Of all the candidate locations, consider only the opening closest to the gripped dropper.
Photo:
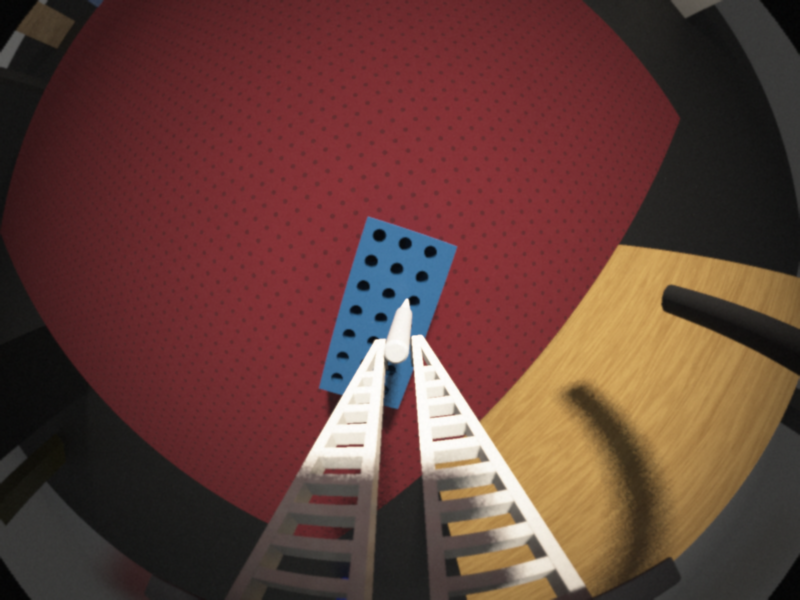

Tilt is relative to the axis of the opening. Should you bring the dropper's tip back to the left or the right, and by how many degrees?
The left, 8°
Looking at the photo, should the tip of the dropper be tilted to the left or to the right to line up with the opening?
To the left.
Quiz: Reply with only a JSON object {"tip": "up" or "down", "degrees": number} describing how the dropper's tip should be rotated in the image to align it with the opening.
{"tip": "up", "degrees": 2}
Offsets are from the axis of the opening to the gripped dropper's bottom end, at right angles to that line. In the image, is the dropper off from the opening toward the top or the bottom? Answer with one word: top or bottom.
top
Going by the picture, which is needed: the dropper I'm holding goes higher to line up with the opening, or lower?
lower
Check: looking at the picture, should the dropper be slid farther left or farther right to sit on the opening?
Farther right
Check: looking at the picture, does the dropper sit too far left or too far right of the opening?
Too far left
